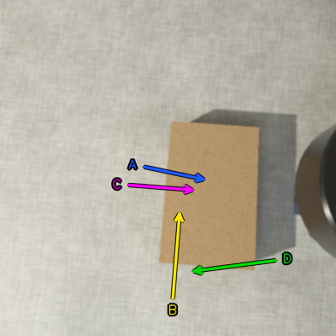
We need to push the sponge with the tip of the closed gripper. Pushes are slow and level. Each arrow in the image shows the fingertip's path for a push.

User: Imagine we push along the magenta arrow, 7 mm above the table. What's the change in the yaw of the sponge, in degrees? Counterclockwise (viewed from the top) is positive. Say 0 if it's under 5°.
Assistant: 0
